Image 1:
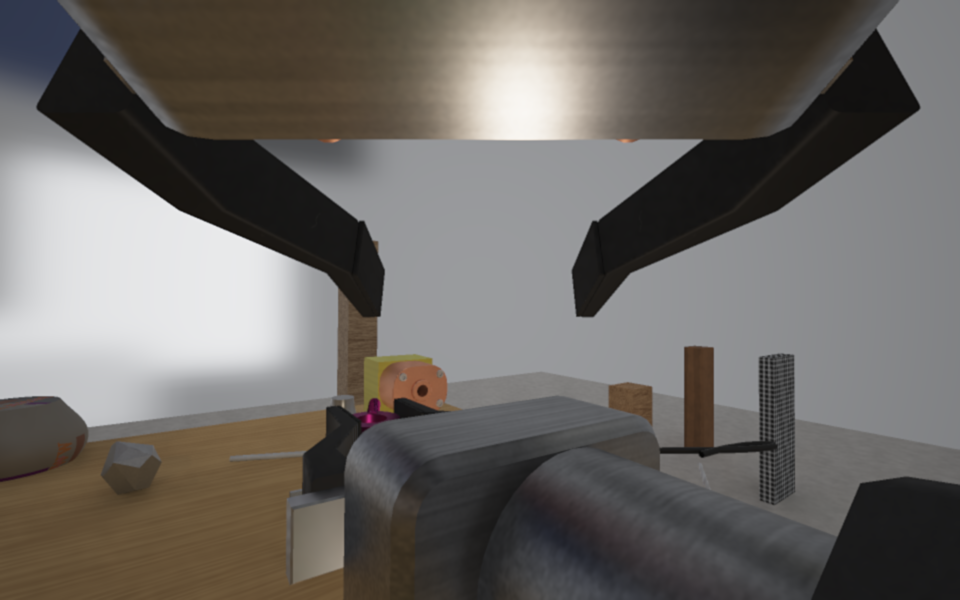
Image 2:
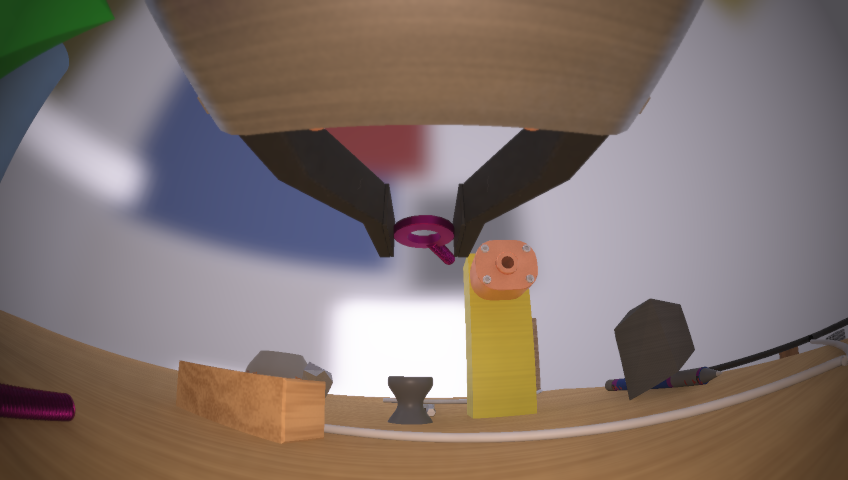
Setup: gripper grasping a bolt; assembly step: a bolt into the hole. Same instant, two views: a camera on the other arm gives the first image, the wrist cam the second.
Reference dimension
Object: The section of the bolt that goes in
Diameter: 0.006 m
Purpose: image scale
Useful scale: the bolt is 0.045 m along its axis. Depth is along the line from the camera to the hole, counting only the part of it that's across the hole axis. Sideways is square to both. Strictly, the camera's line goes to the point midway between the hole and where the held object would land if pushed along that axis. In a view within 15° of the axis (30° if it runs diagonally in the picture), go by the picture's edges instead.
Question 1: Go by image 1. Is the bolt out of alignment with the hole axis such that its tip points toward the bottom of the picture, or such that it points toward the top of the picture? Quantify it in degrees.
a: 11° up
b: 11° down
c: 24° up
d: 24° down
a

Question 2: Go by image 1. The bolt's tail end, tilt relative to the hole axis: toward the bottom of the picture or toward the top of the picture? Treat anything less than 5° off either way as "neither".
down

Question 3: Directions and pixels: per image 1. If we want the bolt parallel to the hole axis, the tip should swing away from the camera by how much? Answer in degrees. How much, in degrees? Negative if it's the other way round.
-19

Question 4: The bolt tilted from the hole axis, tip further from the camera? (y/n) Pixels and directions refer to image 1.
yes

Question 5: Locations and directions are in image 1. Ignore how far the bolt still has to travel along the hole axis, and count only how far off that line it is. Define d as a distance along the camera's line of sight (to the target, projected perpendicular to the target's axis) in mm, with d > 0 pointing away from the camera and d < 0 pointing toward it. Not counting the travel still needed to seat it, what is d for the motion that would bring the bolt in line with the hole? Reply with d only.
26.3

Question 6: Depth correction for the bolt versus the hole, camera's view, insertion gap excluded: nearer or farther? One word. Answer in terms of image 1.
farther
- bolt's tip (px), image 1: (374, 403)
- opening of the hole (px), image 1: (422, 390)
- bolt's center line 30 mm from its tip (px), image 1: (371, 420)
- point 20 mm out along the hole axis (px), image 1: (439, 397)
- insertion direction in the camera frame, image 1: [-0.54, 0.01, 0.84]
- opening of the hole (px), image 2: (507, 262)
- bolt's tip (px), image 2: (449, 259)
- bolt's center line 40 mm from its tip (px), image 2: (417, 225)
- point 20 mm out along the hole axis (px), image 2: (517, 247)
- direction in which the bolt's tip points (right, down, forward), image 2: [0.37, 0.36, 0.86]
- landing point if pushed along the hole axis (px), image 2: (448, 265)
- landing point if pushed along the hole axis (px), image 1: (368, 400)
